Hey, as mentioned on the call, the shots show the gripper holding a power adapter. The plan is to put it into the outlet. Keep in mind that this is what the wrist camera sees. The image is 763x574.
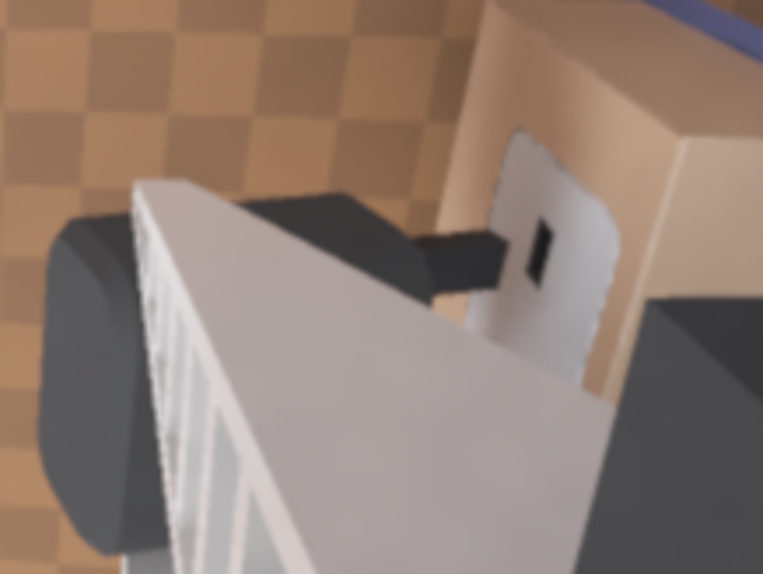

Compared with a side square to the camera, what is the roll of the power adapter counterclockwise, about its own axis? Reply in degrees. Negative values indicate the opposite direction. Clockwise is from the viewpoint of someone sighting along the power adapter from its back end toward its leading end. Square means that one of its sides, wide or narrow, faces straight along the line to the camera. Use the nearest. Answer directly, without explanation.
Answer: -33.3
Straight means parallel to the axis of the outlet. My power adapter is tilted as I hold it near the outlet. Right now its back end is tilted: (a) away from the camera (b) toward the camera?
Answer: b
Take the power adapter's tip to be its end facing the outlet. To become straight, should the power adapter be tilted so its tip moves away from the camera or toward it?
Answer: It should be tilted so its tip moves toward the camera.
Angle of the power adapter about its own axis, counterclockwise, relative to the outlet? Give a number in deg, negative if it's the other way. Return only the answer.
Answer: -0.5
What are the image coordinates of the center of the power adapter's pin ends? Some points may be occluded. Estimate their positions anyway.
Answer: (476, 338)
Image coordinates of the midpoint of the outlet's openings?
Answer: (517, 335)
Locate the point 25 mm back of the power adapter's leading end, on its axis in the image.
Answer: (292, 362)
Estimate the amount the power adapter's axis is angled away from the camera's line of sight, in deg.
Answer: 53.2
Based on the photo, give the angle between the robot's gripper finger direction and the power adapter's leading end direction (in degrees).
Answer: 73.6
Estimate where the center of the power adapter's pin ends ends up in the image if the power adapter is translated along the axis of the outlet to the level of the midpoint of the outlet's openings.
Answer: (514, 341)
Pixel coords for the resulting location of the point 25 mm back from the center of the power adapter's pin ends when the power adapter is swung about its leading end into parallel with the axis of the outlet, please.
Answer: (269, 326)
